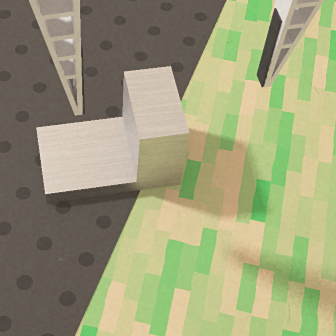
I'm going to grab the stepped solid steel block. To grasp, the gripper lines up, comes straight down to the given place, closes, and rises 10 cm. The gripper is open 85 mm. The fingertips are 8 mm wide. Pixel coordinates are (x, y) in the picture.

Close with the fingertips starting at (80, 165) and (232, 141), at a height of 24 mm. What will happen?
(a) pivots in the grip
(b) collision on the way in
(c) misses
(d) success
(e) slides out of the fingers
d
